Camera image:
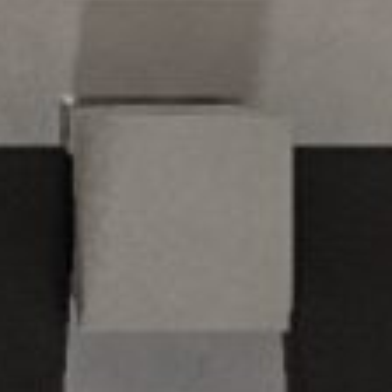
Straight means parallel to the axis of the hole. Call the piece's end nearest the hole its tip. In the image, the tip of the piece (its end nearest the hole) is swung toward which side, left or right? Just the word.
left
